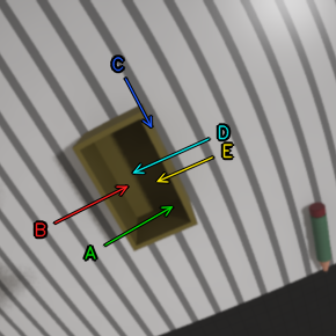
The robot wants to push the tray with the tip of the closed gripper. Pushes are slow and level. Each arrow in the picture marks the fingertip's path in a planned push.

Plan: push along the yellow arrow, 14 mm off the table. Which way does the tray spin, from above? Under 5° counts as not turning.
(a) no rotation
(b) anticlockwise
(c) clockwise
c
